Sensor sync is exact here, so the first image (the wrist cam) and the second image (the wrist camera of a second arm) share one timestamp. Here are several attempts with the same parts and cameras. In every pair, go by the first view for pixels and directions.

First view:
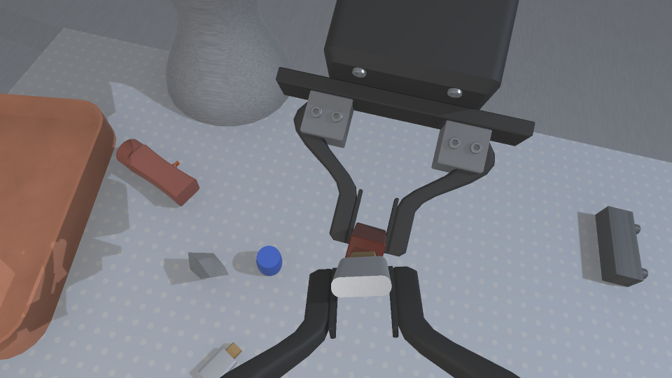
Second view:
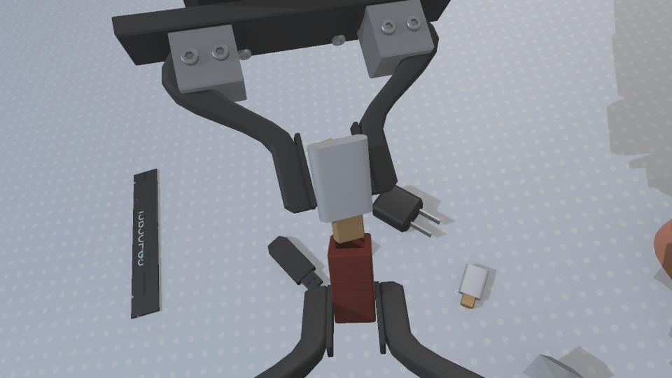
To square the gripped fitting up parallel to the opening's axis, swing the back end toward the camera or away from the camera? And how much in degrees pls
Away, 2 degrees
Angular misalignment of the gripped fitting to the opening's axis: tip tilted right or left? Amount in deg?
Left, 2 degrees
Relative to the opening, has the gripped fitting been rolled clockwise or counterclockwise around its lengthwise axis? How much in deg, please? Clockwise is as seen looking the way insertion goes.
Counterclockwise, 19 degrees
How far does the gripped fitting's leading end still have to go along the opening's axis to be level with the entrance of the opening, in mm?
2.4 mm

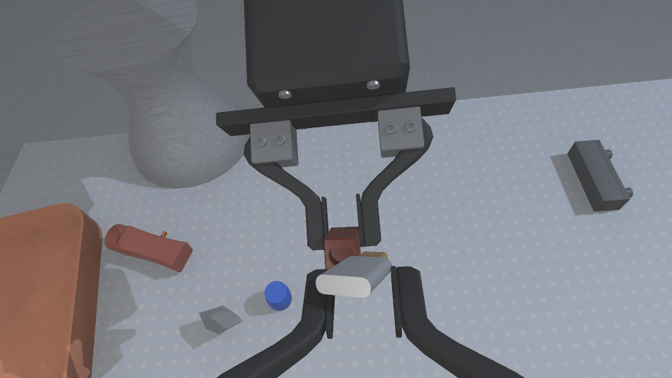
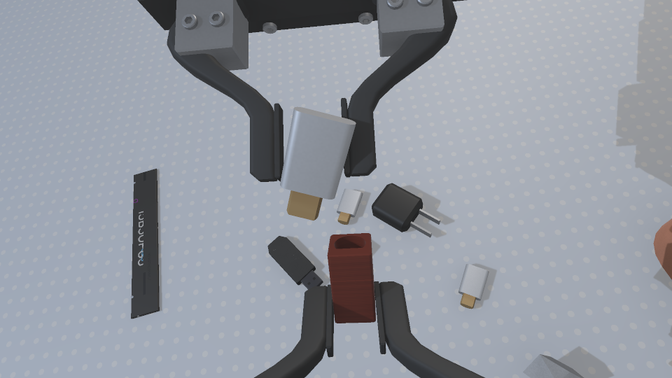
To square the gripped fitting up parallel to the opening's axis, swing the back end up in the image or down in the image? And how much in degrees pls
Up, 1 degree
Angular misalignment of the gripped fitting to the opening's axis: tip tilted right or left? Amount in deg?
Right, 19 degrees
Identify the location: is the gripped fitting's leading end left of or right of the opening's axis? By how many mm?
Right, 12.5 mm
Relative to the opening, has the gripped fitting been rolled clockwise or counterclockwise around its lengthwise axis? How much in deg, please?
0 degrees
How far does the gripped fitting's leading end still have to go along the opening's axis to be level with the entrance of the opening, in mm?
10.9 mm

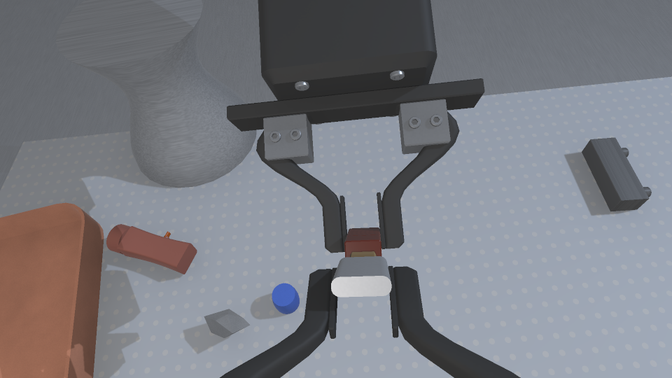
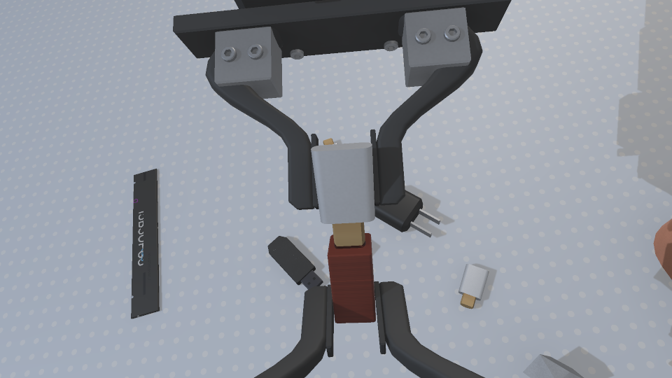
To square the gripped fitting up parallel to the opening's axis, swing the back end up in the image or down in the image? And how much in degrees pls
0 degrees
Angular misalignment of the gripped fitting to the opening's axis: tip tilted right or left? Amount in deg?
0 degrees
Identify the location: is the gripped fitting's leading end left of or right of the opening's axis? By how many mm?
0.0 mm
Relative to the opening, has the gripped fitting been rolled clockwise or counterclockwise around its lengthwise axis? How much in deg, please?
0 degrees
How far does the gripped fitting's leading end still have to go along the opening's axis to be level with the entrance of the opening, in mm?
0.7 mm

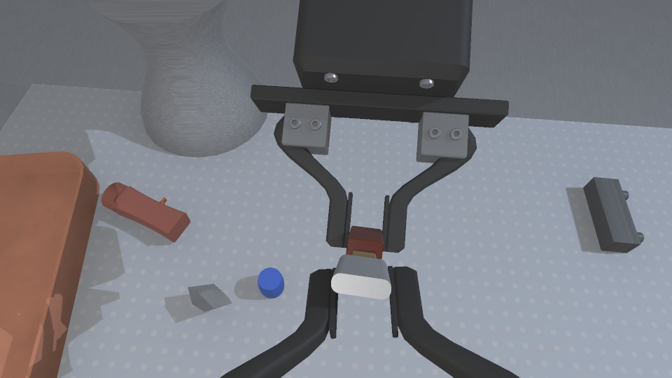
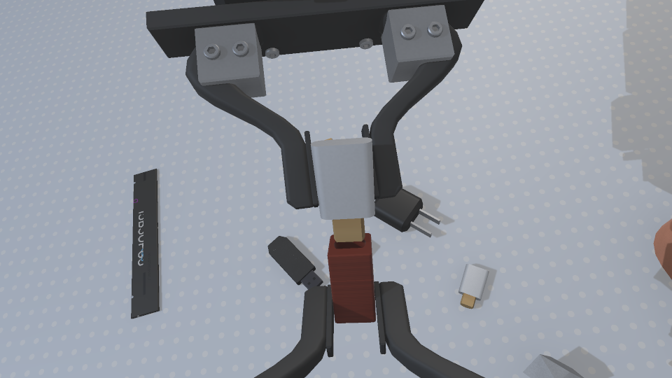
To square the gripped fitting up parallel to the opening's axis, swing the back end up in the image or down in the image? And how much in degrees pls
0 degrees
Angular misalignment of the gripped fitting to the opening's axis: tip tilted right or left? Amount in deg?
0 degrees
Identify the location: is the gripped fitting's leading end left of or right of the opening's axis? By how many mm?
Left, 0.1 mm
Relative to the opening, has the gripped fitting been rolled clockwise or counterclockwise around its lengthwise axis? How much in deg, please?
0 degrees
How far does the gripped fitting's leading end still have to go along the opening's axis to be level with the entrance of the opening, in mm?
2.0 mm

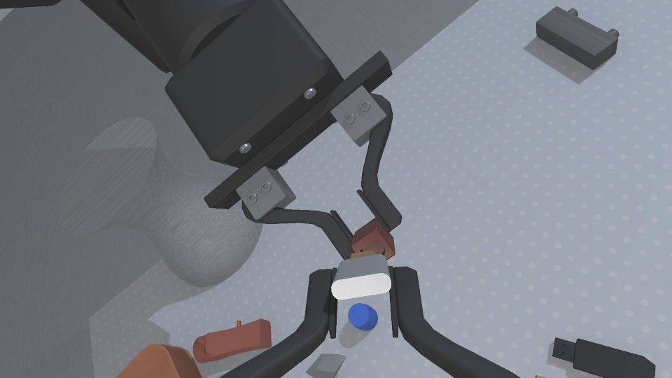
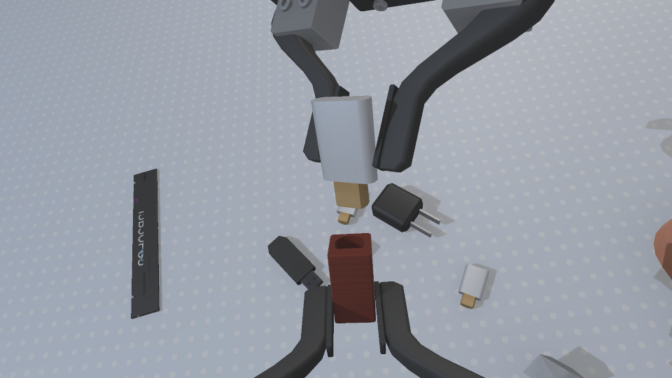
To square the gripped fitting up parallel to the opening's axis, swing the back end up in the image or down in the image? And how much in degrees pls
Down, 1 degree
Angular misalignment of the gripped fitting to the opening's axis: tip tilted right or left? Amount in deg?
Left, 2 degrees
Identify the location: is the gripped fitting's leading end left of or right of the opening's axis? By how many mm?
Left, 2.8 mm
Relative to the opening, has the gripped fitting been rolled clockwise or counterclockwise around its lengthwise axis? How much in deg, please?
Clockwise, 26 degrees
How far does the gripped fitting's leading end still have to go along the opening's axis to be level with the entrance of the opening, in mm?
13.6 mm
